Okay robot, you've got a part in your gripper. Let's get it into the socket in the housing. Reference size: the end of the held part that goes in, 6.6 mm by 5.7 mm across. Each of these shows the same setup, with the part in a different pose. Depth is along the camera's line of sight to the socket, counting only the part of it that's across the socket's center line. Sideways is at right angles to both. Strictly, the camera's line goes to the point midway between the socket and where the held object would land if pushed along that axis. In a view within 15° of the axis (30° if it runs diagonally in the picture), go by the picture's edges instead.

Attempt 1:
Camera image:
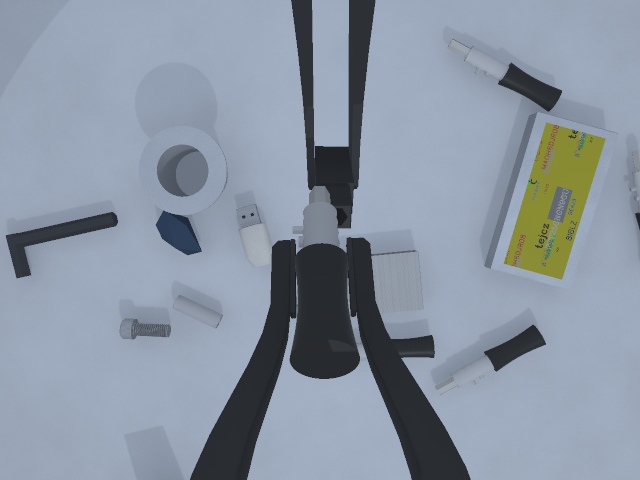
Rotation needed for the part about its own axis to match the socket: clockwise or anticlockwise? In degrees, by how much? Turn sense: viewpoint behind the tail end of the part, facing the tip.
0°
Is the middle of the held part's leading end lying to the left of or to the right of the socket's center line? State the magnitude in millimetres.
left, 4.9 mm
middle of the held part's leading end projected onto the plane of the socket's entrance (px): [319, 186]

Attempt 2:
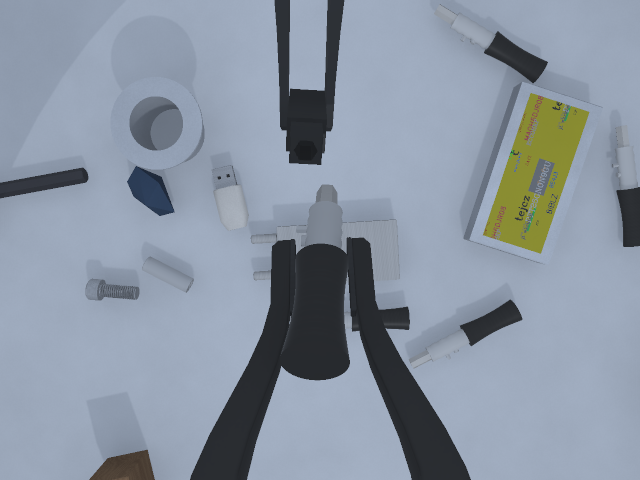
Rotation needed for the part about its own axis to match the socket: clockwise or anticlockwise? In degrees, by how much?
clockwise, 3°
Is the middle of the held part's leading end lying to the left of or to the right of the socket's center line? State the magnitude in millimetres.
right, 6.4 mm
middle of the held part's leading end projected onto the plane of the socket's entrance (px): [326, 178]

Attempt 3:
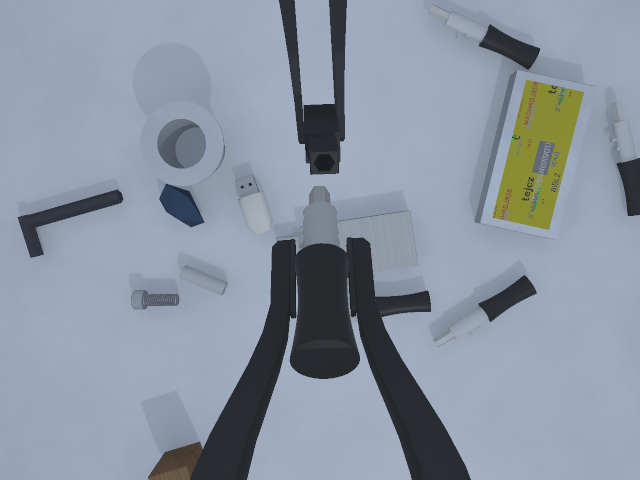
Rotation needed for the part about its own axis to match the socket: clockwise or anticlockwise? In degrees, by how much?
0°
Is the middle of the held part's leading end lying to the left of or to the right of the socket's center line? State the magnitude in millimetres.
left, 2.6 mm
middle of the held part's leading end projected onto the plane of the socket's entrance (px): [316, 156]

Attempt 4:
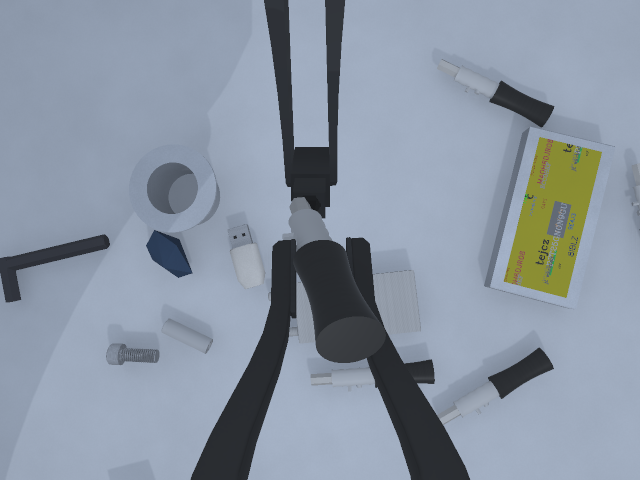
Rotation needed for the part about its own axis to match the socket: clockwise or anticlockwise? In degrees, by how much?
clockwise, 1°
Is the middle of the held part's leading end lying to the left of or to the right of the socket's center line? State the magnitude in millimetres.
left, 3.2 mm
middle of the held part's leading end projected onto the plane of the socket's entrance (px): [299, 201]

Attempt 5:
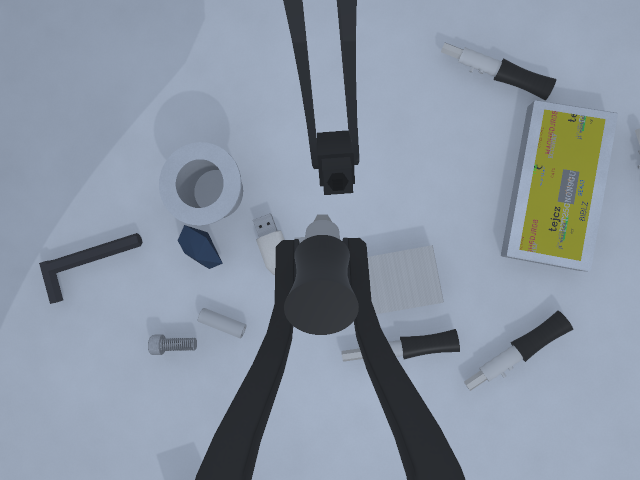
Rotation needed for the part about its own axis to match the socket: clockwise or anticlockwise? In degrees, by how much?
anticlockwise, 3°
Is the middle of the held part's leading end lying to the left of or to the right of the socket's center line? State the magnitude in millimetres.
left, 6.1 mm
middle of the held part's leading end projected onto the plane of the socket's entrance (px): [321, 197]

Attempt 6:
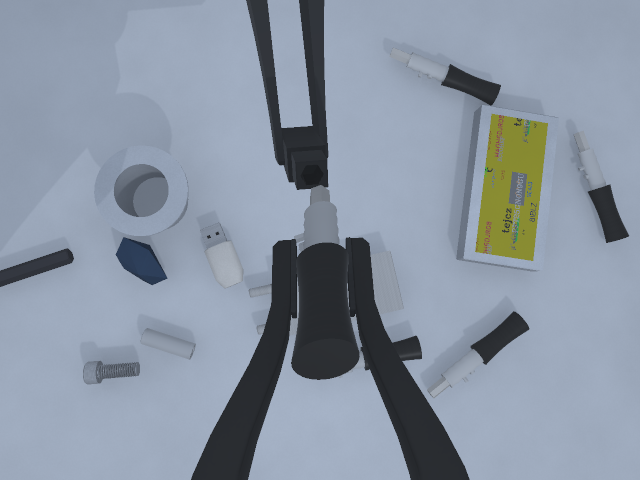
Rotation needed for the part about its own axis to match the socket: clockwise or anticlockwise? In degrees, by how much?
clockwise, 21°
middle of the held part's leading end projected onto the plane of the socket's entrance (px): [315, 184]

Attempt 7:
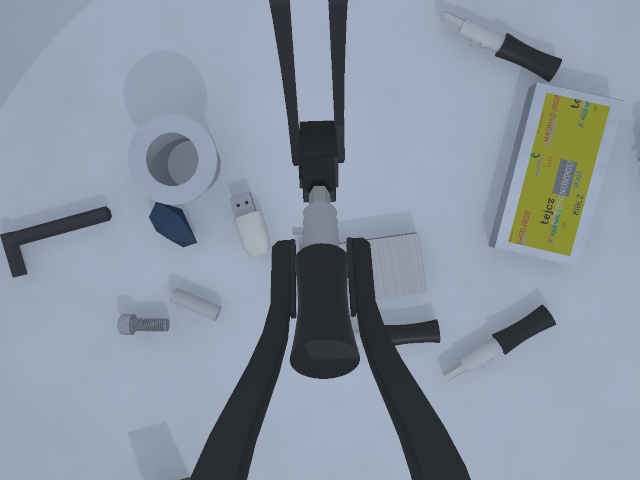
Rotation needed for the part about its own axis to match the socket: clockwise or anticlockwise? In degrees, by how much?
0°
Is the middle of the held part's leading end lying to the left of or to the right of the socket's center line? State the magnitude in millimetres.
0.0 mm
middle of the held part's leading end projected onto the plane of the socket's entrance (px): [319, 189]
